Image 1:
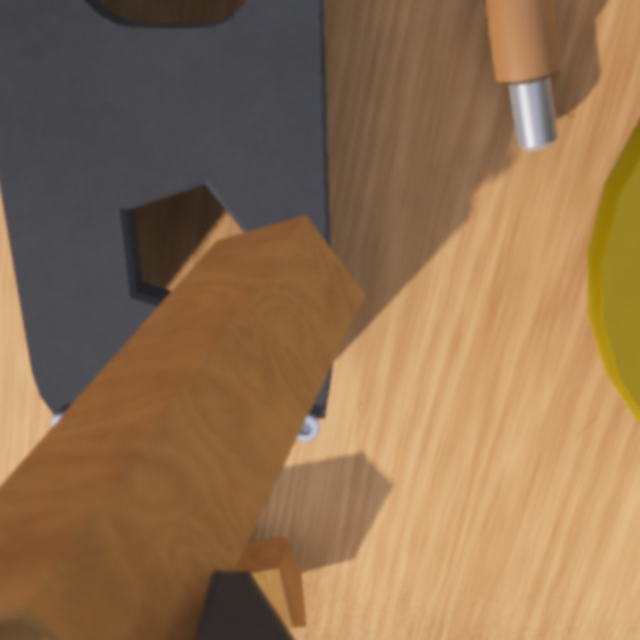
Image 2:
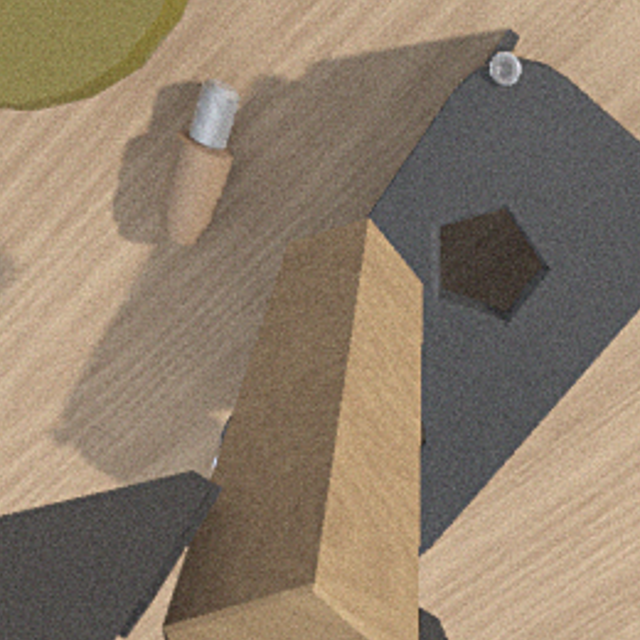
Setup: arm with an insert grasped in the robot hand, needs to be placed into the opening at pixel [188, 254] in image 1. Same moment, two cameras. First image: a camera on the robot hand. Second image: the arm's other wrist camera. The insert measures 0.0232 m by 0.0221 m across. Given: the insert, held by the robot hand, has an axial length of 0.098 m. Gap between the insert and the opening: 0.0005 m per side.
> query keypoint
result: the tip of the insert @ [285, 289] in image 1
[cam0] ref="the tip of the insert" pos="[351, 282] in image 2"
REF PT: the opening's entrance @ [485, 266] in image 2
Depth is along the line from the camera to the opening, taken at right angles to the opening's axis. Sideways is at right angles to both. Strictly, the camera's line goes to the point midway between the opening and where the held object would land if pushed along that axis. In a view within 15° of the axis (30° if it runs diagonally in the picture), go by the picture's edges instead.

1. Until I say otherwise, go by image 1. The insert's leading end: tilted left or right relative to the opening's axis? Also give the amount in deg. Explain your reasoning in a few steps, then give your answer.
Leading end at [285, 289]
50 mm back along its center line: [186, 442]
If it were straight, that would be at [247, 433]
The difference has a component of 51.9 px left
At about 8.98 px/mm, that's 51.9 / 8.98 = 5.8 mm
Its rear end leans asin(5.8 / 50) = 7° that way, so its leading end points right
=> right, 7°

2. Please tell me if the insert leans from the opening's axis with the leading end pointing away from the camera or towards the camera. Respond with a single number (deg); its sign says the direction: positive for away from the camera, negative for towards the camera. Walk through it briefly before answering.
If it were straight, the insert would be seen about 19° from end-on
It's seen about 24° from end-on
Its rear end leans 24 - 19 = 5° away from the camera, so its leading end points towards the camera
=> -5

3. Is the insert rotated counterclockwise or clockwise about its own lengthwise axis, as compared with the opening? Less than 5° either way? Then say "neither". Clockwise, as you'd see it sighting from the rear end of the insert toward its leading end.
neither

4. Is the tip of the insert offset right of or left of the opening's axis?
right

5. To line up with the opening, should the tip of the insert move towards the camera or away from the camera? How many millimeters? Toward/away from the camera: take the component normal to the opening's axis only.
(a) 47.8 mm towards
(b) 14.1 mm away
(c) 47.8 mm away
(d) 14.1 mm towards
b

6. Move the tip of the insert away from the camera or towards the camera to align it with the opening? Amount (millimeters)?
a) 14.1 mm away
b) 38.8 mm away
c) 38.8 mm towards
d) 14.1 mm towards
a
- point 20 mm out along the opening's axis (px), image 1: [168, 290]
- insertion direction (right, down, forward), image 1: [-0.02, -0.51, 0.86]
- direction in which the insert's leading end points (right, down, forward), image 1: [0.13, -0.53, 0.84]
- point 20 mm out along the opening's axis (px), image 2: [476, 298]
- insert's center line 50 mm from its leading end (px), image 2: [328, 425]
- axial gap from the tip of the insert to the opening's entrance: 36.4 mm
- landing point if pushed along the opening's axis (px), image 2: [387, 225]
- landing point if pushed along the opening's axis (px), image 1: [303, 222]
